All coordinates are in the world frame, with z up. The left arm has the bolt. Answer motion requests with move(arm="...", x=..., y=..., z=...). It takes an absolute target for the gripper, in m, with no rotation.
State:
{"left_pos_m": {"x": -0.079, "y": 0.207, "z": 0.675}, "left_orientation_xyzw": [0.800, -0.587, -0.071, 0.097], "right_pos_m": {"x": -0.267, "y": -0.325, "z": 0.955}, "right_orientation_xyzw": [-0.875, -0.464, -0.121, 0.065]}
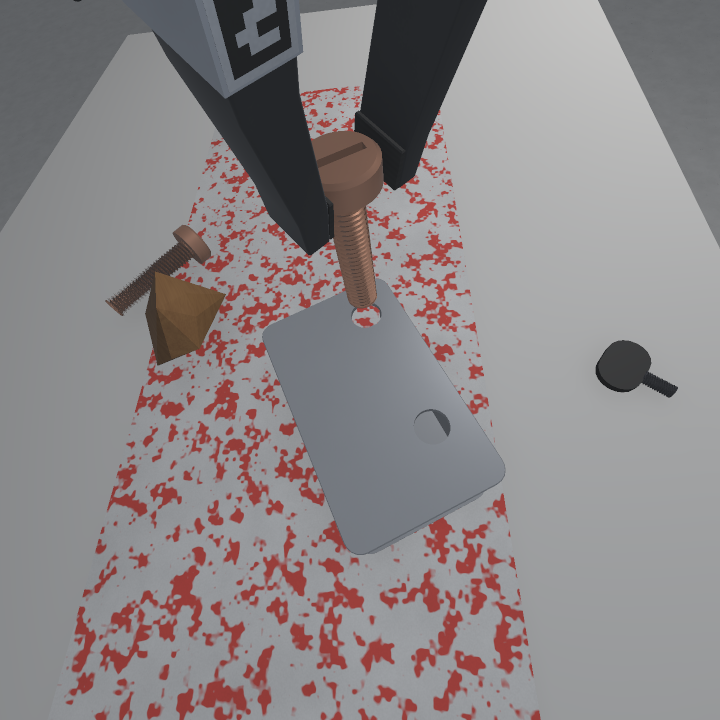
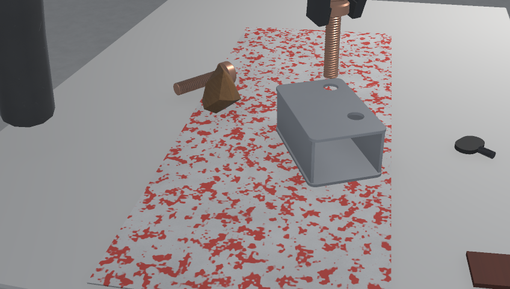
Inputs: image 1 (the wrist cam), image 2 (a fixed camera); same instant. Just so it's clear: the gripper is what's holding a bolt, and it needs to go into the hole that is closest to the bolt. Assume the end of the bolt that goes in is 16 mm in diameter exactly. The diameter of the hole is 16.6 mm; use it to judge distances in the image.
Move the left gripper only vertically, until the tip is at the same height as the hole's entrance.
move(arm="left", x=-0.079, y=0.207, z=0.664)
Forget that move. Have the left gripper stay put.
move(arm="left", x=-0.079, y=0.207, z=0.675)
